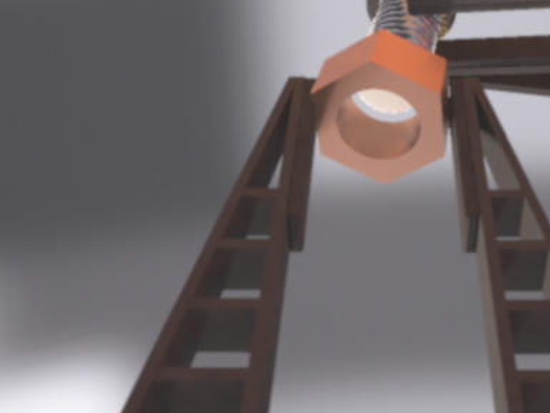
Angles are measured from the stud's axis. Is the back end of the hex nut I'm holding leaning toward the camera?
Yes.
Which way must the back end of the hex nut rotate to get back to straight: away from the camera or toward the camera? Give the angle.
Away from the camera, 5°
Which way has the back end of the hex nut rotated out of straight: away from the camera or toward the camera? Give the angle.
Toward the camera, 5°
